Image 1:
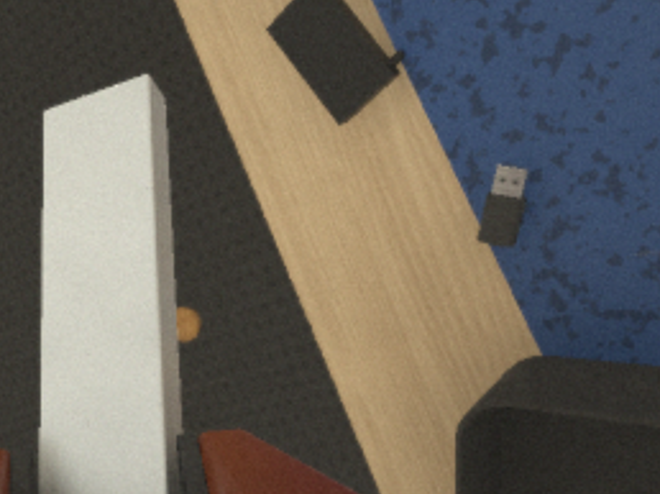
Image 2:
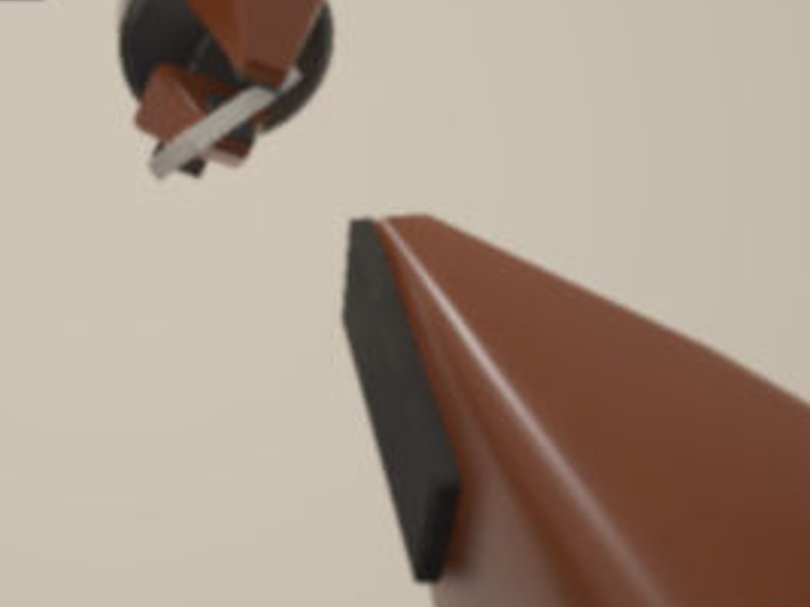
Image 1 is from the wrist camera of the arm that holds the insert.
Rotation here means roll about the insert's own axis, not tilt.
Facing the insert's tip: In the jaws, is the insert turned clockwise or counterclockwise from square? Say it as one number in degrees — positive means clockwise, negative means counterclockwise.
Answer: 25

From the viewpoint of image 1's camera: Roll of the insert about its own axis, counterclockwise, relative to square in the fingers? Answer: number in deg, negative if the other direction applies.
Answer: 25

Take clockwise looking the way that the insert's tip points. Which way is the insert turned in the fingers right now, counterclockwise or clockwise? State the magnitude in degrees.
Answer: 25° counterclockwise

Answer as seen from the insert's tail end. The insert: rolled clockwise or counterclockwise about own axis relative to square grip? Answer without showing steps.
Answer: counterclockwise
